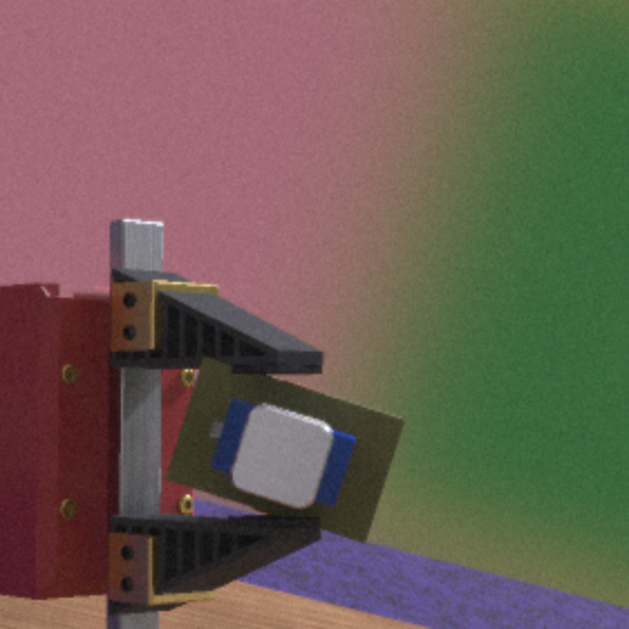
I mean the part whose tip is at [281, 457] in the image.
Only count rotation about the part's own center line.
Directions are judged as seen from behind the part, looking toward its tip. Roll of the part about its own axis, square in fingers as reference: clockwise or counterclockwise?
Counterclockwise
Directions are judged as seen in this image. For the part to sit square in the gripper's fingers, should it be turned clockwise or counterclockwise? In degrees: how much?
Counterclockwise, 17 deg
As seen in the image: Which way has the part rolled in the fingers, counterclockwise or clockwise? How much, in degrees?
Clockwise, 17 deg
